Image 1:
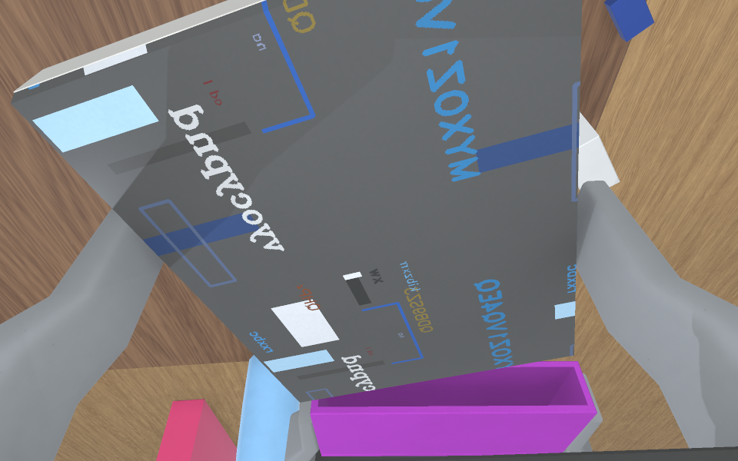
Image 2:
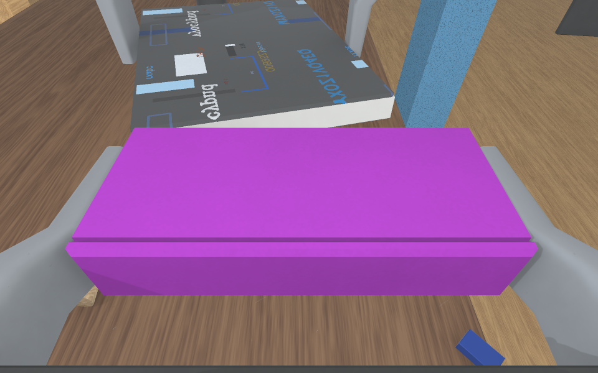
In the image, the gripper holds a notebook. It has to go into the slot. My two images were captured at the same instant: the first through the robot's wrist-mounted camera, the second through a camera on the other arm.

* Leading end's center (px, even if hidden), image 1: [427, 366]
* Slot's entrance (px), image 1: [449, 386]
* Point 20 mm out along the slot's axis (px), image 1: [457, 356]
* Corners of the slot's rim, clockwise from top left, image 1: [321, 368], [573, 366], [587, 405], [317, 406]
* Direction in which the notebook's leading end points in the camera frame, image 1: [0.30, 0.69, 0.65]
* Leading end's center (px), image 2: [274, 125]
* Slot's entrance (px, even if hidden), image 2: [301, 151]
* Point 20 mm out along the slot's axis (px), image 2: [301, 113]
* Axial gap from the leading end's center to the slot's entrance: 13.4 mm
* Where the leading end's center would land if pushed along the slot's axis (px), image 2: [272, 152]
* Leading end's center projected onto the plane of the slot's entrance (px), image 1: [424, 385]
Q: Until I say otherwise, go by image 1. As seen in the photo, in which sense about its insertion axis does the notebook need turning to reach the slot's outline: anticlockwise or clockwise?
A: clockwise
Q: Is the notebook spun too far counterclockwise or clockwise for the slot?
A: Counterclockwise
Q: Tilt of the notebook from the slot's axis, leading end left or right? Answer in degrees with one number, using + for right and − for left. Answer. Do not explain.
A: 16
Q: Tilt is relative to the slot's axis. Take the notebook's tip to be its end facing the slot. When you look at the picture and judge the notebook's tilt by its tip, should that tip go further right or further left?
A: The tip should go further left.
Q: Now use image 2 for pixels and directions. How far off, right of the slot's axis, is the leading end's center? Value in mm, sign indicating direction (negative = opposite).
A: -8.5
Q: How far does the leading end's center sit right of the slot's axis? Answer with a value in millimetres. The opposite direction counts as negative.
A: -8.5
